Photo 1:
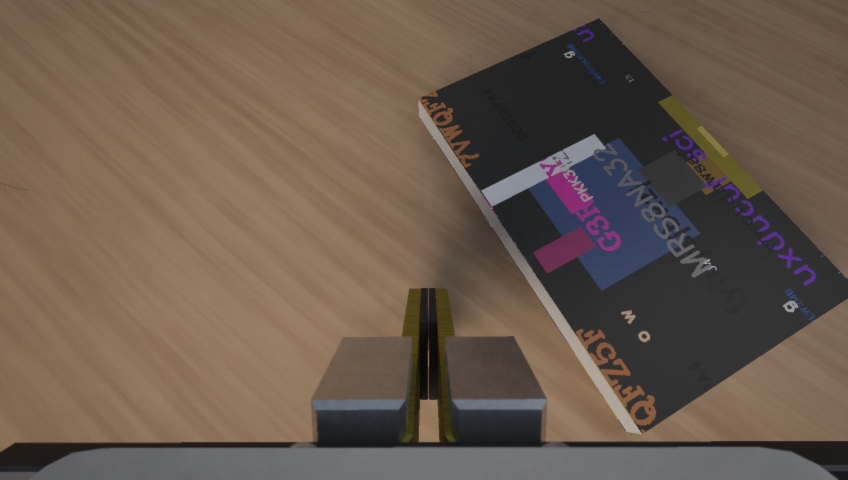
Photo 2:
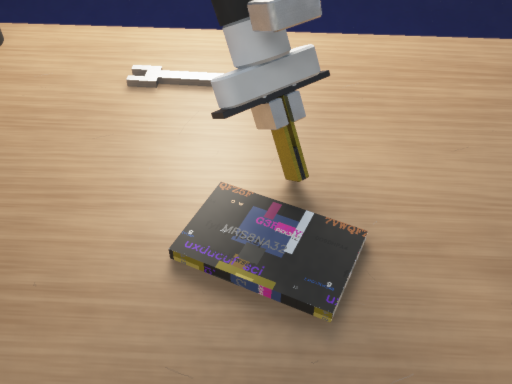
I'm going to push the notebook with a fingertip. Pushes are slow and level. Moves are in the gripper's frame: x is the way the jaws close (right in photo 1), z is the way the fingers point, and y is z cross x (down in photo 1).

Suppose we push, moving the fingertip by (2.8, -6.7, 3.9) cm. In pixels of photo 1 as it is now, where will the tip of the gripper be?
(494, 131)

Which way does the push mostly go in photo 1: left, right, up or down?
up

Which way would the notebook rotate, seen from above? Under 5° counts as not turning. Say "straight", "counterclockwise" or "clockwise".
clockwise
